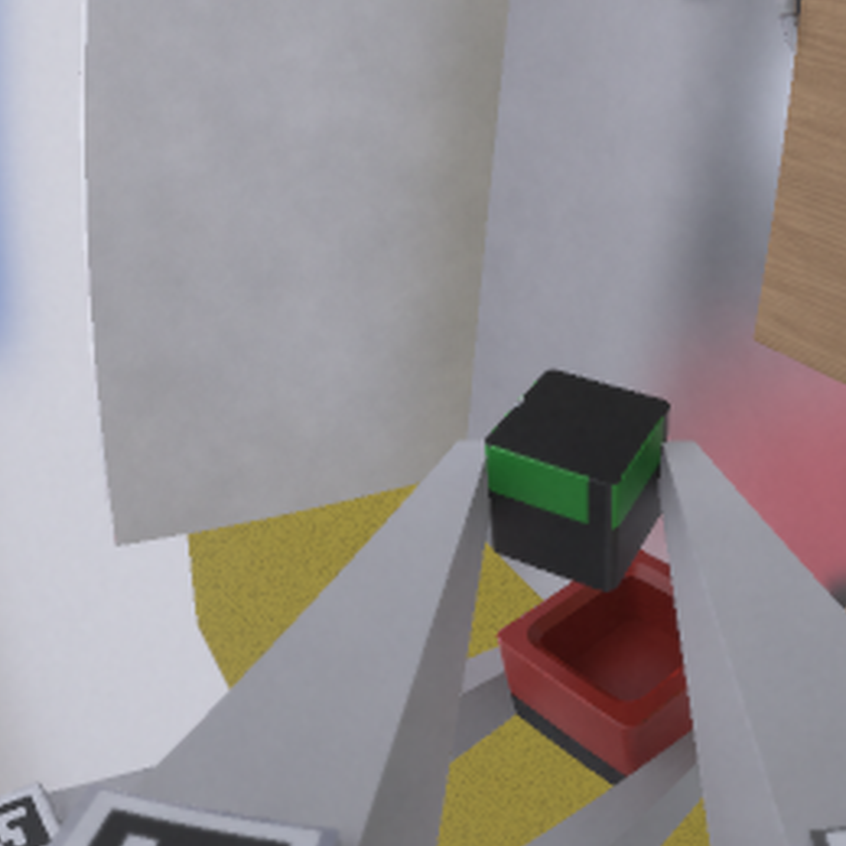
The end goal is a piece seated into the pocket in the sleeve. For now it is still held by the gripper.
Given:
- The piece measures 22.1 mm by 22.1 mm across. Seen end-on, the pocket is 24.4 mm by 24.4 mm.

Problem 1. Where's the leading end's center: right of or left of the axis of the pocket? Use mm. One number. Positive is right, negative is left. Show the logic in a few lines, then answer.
Leading end at (578, 530), pocket at (629, 627)
Gap along the axis ≈ 21.5 mm
Pushed straight in, it lands at (592, 617)
Its miss has a component of 34.7 px left
Scale that way ≈ 5.68 px/mm
Offset = 34.7 / 5.68 = 6.1 mm
So: -6.1
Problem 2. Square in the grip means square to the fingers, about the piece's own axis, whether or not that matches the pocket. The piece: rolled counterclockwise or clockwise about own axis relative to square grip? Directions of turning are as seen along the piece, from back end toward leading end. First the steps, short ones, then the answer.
Across its leading end, its midline runs from (520, 510) to (640, 550)
Square in the fingers, that would run from (512, 529) to (645, 529)
So it's rolled about 26° clockwise
So: Clockwise
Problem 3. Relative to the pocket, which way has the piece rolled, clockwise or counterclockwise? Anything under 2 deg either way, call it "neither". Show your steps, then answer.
Across its leading end, its midline runs from (520, 510) to (640, 550)
Matched to the pocket, that would run from (534, 497) to (626, 564)
So it's rolled about 21° counterclockwise
So: Counterclockwise
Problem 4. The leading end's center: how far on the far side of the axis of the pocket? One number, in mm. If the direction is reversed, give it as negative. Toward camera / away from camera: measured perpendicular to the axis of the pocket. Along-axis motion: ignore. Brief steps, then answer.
Leading end at (578, 530), pocket at (629, 627)
Gap along the axis ≈ 21.5 mm
Pushed straight in, it lands at (592, 617)
Its miss has a component of 14.7 px away from the camera
Scale that way ≈ 3.82 px/mm
Offset = 14.7 / 3.82 = 3.8 mm
So: +3.8
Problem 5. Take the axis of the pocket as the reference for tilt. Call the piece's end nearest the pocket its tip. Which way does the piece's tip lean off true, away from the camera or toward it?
Away
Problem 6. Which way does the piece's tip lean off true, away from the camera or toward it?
Away
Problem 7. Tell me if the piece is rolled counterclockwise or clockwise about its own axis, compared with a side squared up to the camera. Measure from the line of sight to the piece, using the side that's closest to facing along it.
Clockwise
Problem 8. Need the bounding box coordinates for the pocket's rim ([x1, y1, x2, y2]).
[531, 564, 727, 699]
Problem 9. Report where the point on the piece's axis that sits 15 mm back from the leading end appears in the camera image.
(579, 465)
